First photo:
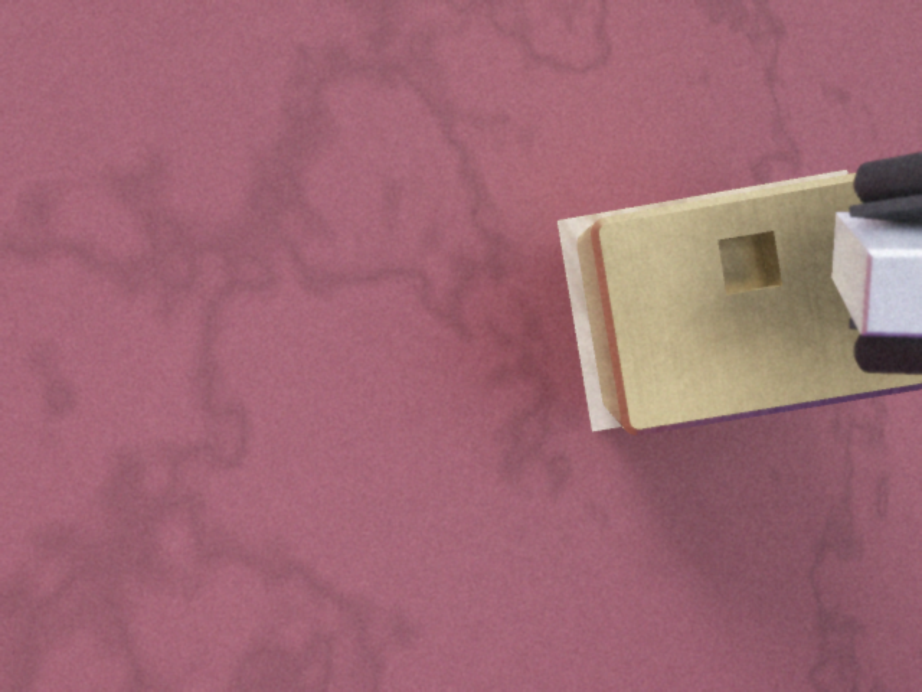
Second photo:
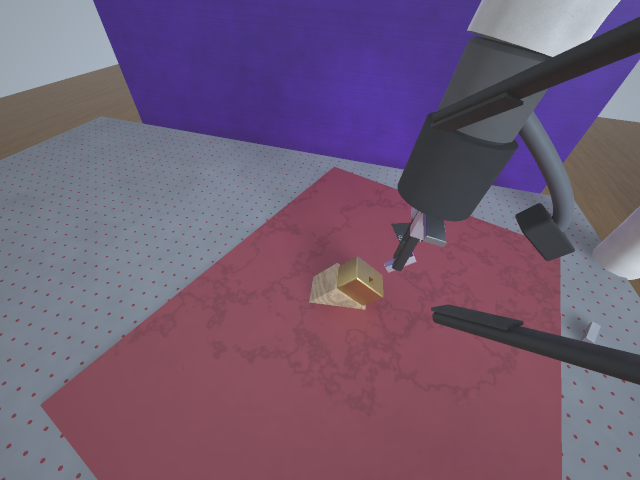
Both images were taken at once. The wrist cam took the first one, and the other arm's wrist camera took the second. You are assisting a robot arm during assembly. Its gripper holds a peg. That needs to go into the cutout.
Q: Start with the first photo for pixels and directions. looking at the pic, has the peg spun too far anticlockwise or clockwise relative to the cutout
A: clockwise
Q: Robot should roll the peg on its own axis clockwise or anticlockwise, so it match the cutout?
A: anticlockwise
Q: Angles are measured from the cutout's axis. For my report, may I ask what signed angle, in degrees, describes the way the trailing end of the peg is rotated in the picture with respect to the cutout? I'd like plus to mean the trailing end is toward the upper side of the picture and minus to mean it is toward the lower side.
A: -9°
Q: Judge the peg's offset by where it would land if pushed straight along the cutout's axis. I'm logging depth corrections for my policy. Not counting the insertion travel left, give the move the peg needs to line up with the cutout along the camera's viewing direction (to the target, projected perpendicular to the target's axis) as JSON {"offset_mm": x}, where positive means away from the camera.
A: {"offset_mm": -8.4}
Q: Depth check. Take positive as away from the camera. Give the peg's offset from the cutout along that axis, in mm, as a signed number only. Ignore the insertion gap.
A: +8.4
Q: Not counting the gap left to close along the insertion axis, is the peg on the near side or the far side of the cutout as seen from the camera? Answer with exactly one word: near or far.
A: far
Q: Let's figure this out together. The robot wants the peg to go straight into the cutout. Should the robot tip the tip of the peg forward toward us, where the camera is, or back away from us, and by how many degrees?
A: Forward toward us, 15 degrees.
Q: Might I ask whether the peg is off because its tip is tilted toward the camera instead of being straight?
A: No
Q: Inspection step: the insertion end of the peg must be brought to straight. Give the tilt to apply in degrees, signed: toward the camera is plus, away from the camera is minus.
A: 15°
